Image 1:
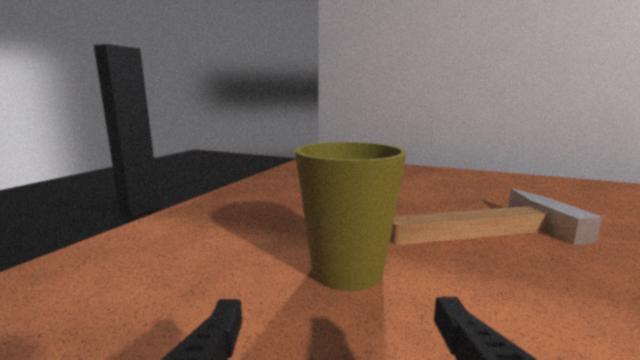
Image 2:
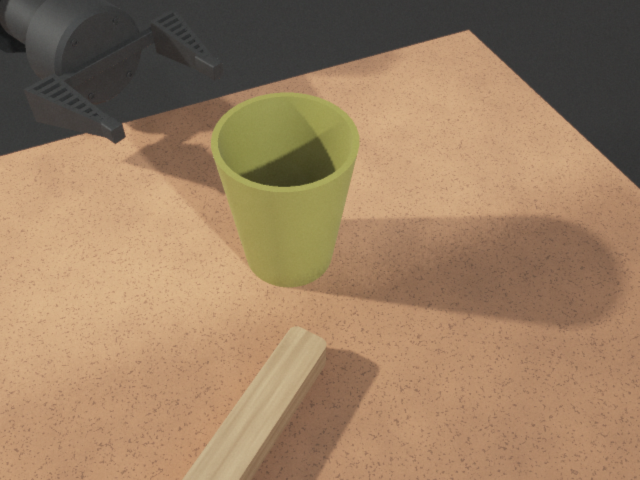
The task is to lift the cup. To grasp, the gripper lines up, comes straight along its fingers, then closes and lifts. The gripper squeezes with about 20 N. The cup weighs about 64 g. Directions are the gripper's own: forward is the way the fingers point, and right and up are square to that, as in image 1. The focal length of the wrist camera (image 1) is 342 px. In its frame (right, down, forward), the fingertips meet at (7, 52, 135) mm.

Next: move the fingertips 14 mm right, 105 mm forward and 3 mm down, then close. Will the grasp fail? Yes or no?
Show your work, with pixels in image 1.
Open fingertips: (293, 219) and (402, 218)
Their height above the table: 46 mm
Way in: clear.
The fingers overlap it by 23 mm from their tips.
Width at the pads: 60 mm
Once gripped, the pads press on it about 20° from head-on.
Weight: about 64 g
Center of mass: (348, 216)
The pads can hold that.
Answer: No

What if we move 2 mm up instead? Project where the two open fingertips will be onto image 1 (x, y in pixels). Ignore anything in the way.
(241, 307) and (434, 305)

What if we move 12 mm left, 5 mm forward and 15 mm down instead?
(217, 336) and (398, 333)
